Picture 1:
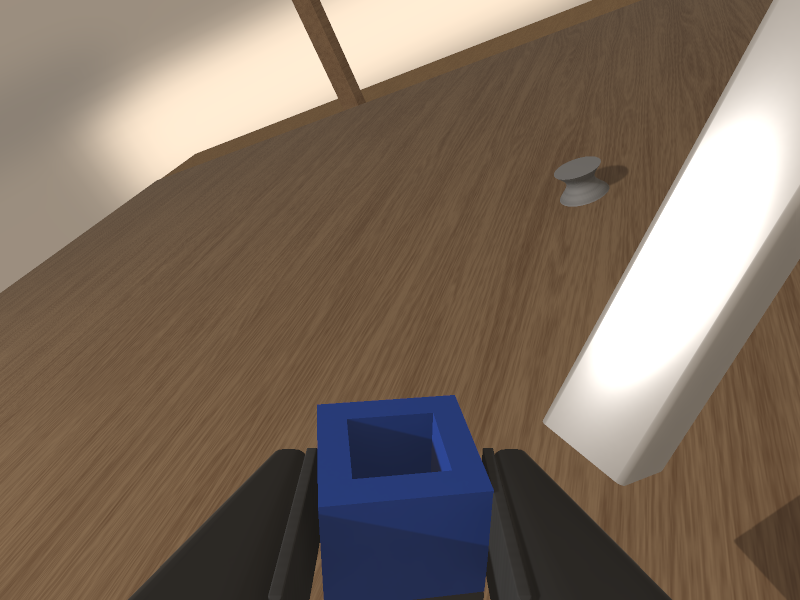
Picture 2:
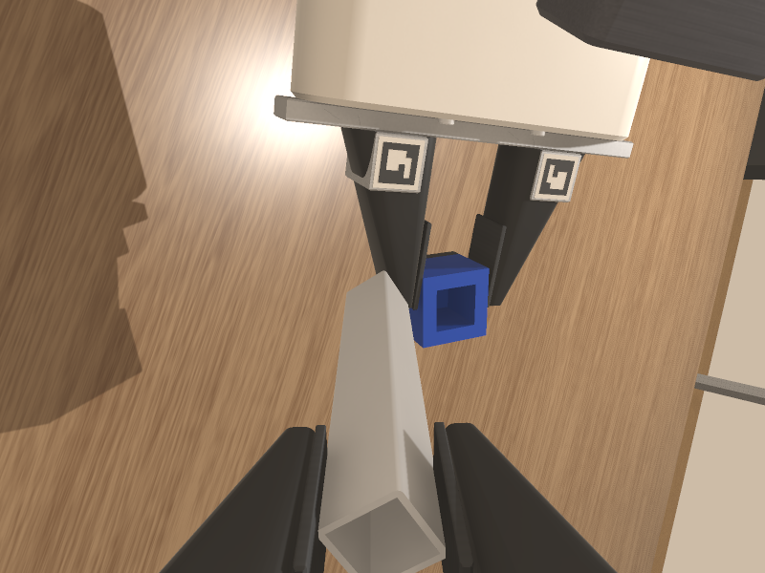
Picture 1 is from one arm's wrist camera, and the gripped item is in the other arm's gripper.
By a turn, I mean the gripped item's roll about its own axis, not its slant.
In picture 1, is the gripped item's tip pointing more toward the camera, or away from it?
away
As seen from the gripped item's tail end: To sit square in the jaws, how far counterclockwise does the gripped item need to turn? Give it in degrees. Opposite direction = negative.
-31
